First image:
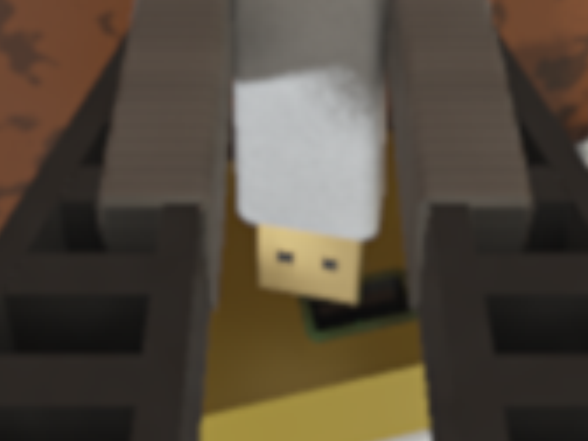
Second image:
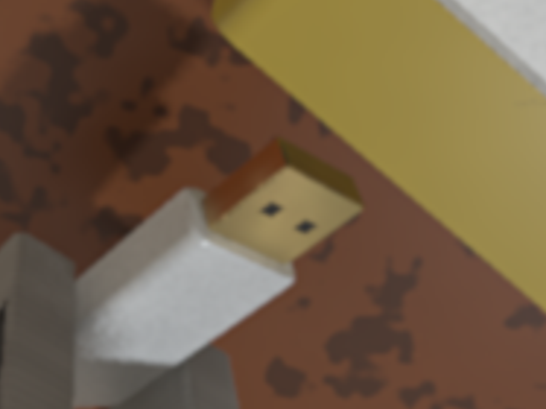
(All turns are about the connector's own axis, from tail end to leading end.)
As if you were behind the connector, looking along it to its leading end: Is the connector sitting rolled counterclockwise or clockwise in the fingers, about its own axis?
clockwise

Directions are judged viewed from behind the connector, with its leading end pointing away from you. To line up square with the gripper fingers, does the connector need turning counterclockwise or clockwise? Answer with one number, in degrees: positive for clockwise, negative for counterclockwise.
-11

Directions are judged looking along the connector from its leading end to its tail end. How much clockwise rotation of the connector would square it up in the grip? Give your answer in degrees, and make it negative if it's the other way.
11
